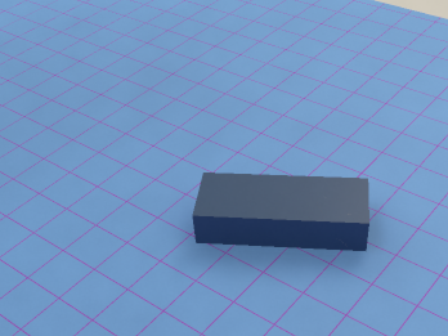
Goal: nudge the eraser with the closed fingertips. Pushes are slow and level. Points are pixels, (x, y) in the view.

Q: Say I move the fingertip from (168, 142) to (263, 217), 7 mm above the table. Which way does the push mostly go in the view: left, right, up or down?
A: right

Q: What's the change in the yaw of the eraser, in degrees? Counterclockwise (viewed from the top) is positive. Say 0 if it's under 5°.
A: 35
